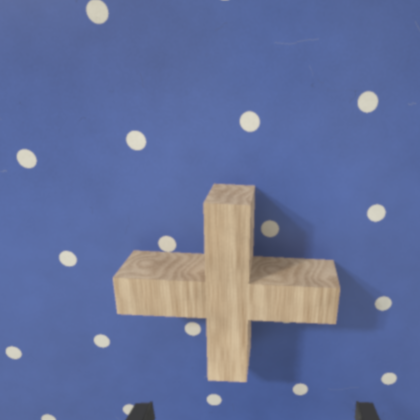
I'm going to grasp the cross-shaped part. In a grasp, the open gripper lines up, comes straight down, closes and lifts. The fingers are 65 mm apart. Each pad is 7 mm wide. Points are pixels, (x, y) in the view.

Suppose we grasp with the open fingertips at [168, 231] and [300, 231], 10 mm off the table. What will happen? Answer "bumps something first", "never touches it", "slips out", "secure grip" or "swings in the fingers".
secure grip
